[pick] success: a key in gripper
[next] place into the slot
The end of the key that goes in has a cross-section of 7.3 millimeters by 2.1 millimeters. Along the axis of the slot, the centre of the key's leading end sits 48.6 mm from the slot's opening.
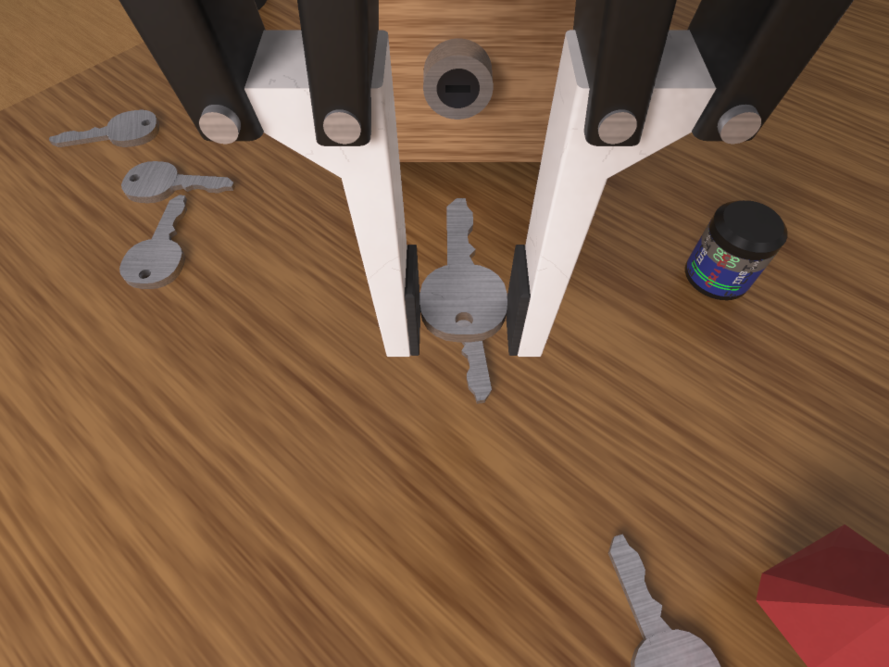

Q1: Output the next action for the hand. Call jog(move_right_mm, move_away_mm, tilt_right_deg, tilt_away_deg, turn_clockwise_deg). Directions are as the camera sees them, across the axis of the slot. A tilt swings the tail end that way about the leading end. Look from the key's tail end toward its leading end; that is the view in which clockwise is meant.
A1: jog(-0.1, 0.0, 0, 0, 0)
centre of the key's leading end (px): (461, 201)
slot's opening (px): (458, 89)
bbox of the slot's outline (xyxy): [445, 85, 470, 92]
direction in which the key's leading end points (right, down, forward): [0.00, -0.84, 0.54]
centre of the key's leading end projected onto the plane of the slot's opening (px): (458, 88)
